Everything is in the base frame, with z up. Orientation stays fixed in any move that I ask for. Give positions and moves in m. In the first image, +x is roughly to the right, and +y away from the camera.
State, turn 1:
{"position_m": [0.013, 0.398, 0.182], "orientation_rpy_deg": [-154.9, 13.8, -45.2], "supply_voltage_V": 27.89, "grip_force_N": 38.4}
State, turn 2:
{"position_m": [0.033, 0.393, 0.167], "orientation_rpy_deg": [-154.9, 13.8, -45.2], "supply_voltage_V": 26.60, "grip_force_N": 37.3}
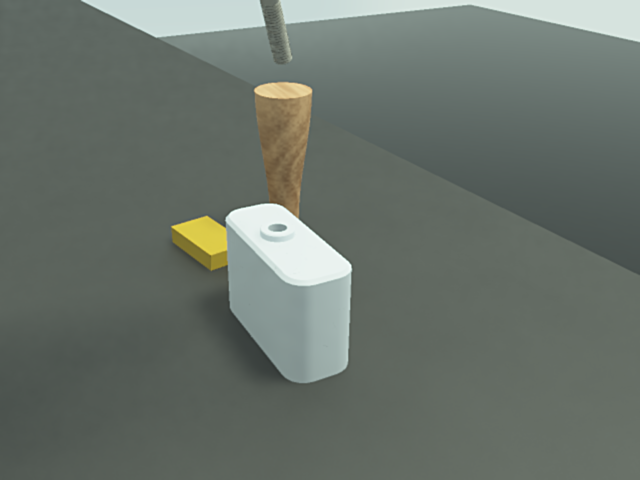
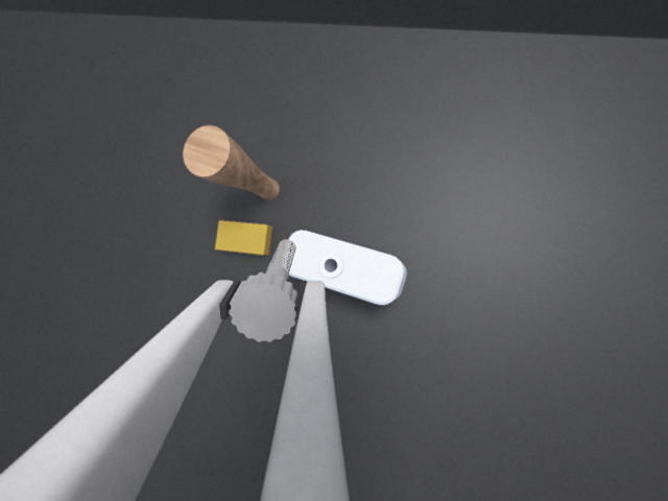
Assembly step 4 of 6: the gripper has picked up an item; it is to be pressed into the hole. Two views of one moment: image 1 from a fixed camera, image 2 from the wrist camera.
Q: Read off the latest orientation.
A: [-154.9, 13.8, -45.2]
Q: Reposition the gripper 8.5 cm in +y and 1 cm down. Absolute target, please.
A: [0.033, 0.478, 0.157]
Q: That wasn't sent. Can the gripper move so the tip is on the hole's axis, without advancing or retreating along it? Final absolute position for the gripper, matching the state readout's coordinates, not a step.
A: [0.030, 0.390, 0.167]
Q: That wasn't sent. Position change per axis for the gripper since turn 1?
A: [0.020, -0.005, -0.015]
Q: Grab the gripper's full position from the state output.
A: [0.033, 0.393, 0.167]
